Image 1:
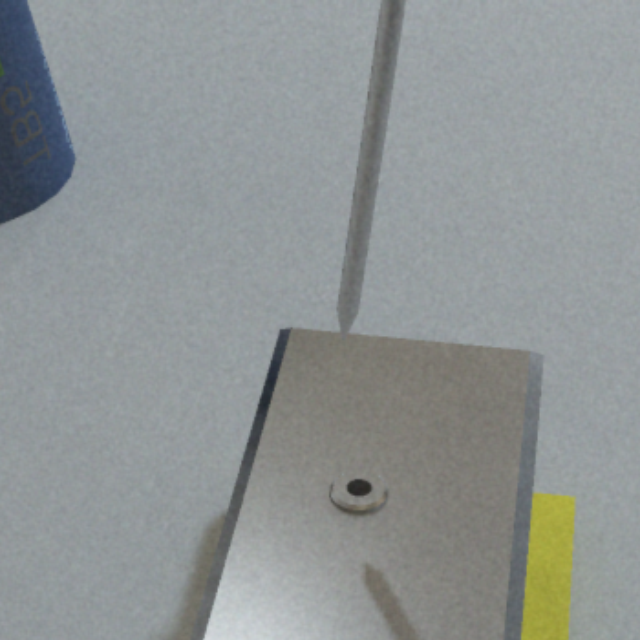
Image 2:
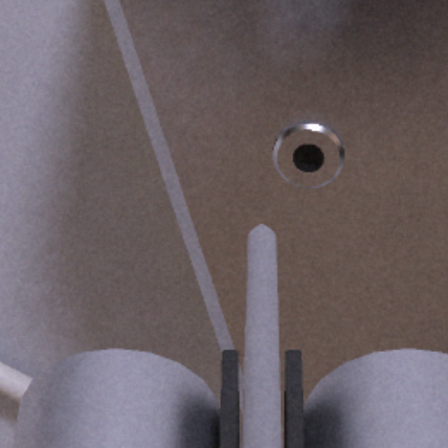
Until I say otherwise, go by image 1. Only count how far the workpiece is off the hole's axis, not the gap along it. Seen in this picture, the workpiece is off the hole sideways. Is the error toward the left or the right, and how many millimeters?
Toward the left, 1.9 mm

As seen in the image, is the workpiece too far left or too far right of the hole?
Too far left

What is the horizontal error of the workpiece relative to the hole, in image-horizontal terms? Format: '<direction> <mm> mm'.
left 1.9 mm

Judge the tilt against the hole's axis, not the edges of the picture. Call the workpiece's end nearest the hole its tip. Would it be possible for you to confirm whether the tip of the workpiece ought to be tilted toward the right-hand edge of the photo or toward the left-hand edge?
It ought to be tilted toward the right-hand edge.

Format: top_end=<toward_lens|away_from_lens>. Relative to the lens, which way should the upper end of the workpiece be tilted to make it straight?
top_end=toward_lens

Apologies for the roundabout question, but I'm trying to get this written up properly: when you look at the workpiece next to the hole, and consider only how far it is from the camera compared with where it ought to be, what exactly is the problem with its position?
It's too far from the camera

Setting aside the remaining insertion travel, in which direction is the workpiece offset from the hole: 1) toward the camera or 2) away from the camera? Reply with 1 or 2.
2
